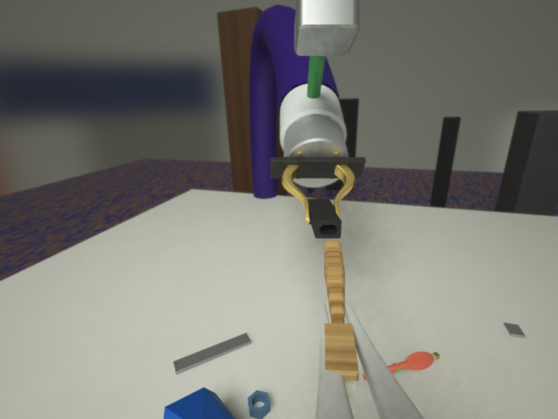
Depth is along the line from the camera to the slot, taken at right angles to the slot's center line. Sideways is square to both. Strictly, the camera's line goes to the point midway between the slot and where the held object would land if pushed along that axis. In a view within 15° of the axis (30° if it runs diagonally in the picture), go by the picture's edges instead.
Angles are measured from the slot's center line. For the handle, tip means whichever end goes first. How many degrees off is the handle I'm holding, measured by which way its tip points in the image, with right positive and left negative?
8°
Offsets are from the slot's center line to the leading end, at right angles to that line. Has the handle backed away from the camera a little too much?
Yes
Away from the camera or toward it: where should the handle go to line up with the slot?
Toward it
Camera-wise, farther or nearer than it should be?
Farther
